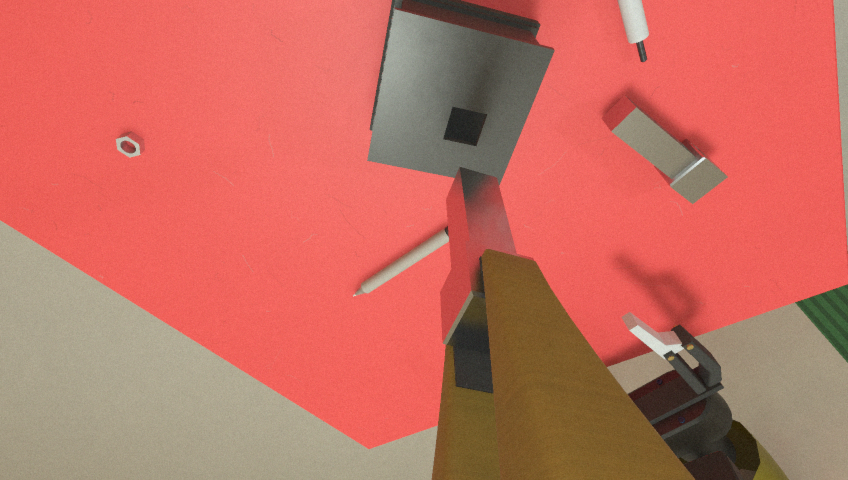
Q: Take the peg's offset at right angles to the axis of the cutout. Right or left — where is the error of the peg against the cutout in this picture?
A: Left
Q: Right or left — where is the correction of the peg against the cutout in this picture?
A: Right
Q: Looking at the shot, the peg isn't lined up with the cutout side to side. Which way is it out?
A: Left
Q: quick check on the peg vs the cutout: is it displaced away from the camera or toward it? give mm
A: away from the camera, 9.7 mm
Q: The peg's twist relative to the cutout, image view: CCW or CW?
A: CW
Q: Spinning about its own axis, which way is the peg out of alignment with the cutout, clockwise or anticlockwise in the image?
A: It's out clockwise.
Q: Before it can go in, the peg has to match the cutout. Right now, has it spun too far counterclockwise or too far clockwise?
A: clockwise
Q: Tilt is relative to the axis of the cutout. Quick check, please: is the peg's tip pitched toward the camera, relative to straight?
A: No
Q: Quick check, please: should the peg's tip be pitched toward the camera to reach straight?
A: Yes
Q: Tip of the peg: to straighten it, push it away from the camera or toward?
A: Toward
